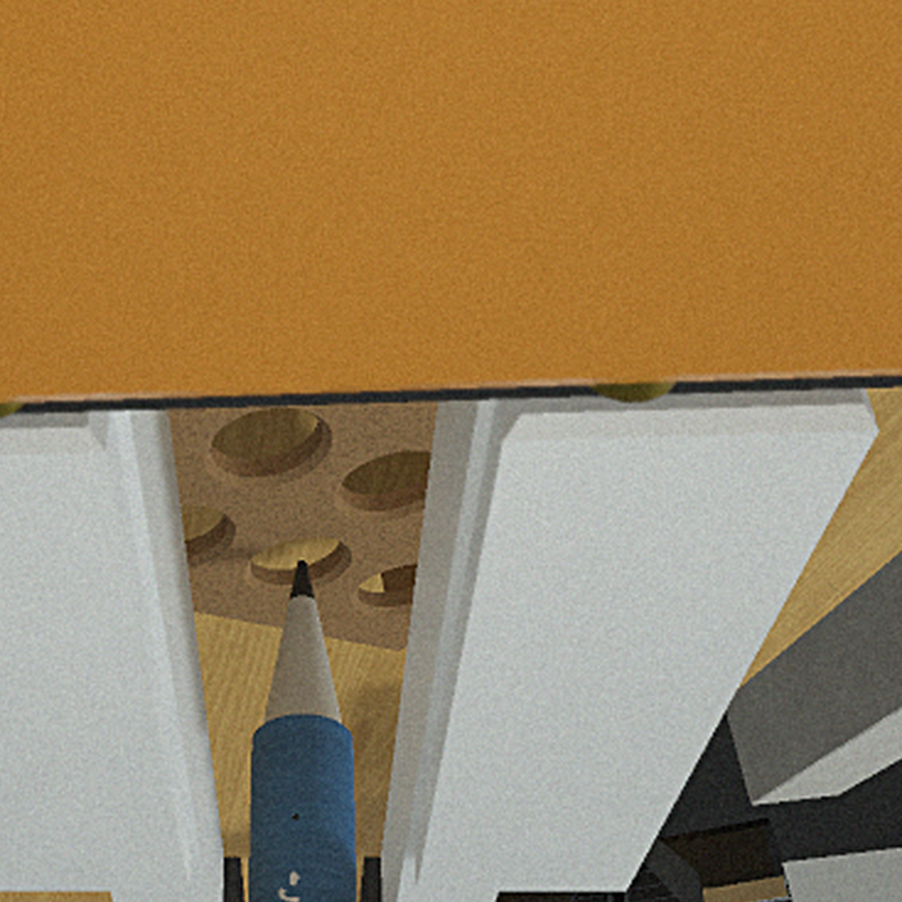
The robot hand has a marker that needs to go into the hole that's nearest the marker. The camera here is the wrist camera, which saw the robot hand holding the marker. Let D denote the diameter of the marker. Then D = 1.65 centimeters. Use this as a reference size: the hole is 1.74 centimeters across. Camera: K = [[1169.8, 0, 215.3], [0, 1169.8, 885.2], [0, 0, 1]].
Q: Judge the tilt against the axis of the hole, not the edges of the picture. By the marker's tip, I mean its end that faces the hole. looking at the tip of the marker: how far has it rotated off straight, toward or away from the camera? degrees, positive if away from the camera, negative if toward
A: +14°

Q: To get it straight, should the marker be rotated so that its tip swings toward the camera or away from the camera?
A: Toward the camera

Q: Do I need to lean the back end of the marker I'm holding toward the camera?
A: No.

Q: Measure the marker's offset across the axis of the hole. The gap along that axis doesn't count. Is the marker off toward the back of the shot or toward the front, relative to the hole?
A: Toward the front

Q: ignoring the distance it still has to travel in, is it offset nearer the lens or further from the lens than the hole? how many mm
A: nearer the lens, 6.1 mm

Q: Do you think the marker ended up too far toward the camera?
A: Yes

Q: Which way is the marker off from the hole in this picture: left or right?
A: right

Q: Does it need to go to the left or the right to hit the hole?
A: left

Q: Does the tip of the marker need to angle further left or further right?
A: Further left

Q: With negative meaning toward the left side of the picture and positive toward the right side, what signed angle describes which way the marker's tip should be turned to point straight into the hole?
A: -8°
